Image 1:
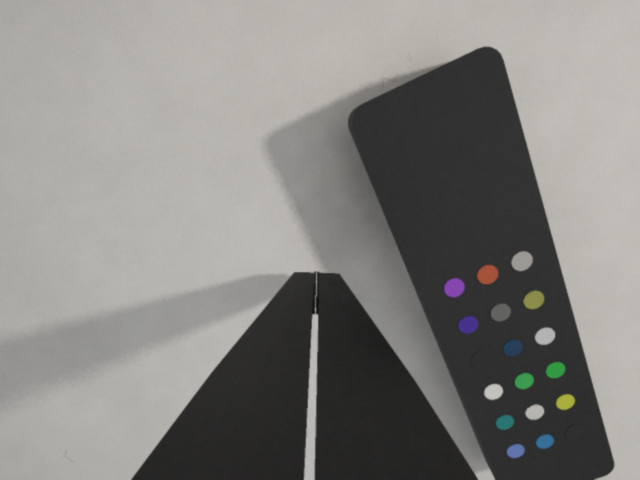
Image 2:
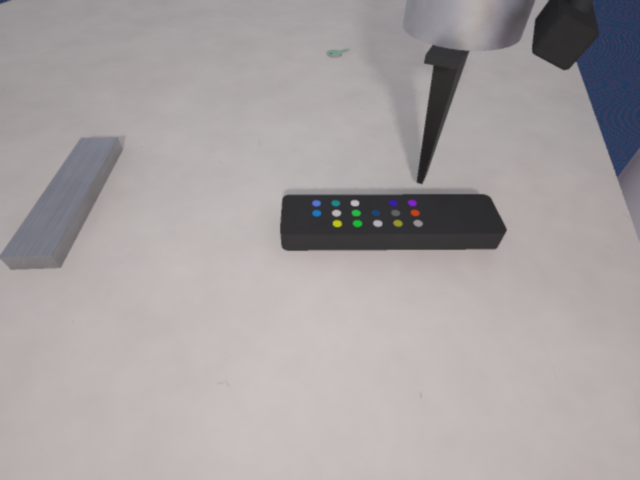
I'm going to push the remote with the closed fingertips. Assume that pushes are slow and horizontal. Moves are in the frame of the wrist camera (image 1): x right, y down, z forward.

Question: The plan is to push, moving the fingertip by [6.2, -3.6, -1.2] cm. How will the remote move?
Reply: It slides, and turns clockwise by about 30° (seen from above).
